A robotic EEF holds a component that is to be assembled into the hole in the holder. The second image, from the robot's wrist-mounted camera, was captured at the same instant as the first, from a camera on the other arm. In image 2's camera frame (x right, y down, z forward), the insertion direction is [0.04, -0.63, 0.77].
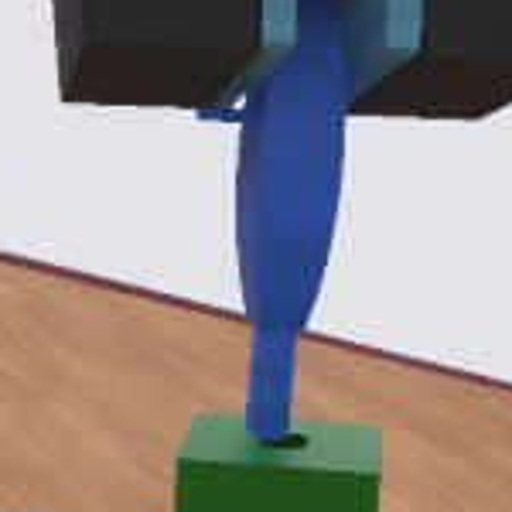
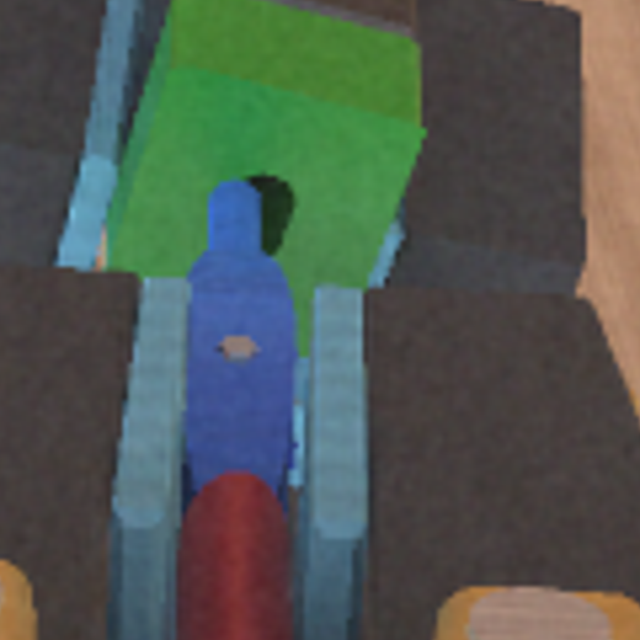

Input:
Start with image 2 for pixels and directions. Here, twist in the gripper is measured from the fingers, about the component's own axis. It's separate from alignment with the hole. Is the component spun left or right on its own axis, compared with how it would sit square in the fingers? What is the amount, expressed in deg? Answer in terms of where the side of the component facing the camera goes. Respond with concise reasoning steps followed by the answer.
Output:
Across its tip, its midline runs from (208, 218) to (258, 219)
Square in the fingers, that would run from (208, 217) to (258, 219)
So it's rolled about 0°
Answer: 0 degrees

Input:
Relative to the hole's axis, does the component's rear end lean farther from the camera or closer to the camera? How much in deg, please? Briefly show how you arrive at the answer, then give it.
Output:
If it were straight, the component would be seen about 34° from end-on
It's seen about 31° from end-on
Its rear end leans 34 - 31 = 3° closer to the camera, so its tip points farther from the camera
Answer: closer, 3 degrees

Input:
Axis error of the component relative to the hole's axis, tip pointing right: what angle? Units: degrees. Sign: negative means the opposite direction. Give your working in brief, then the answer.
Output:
Tip at (233, 218)
30 mm back along its center line: (233, 593)
If it were straight, that would be at (214, 619)
The difference has a component of 18.1 px right
At about 23.81 px/mm, that's 18.1 / 23.81 = 0.8 mm
Its rear end leans asin(0.8 / 30) = 2° that way, so its tip points left
Answer: -2

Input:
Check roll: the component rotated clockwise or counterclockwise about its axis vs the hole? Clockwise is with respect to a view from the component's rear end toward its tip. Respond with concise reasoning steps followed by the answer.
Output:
Across its tip, its midline runs from (208, 218) to (258, 219)
Matched to the hole, that would run from (209, 212) to (257, 224)
So it's rolled about 13° counterclockwise
Answer: counterclockwise

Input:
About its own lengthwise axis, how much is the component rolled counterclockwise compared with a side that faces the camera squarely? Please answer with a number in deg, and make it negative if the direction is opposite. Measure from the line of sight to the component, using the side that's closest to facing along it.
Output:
-2

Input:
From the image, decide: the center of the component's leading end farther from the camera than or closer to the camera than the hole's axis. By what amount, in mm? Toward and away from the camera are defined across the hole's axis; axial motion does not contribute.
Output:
closer, 0.2 mm

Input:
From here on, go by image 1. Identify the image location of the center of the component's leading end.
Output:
(266, 433)

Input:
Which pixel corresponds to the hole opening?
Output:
(284, 440)

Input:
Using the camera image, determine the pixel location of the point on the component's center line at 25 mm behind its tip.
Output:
(298, 39)

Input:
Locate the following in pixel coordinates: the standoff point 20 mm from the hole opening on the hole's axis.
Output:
(305, 130)

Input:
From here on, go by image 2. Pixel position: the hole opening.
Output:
(257, 218)

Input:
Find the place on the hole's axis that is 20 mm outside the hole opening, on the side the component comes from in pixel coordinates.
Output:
(248, 468)

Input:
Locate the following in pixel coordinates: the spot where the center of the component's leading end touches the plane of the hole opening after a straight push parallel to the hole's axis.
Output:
(233, 213)

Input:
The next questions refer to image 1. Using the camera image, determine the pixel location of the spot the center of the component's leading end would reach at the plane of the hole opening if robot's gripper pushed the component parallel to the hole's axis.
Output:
(265, 439)
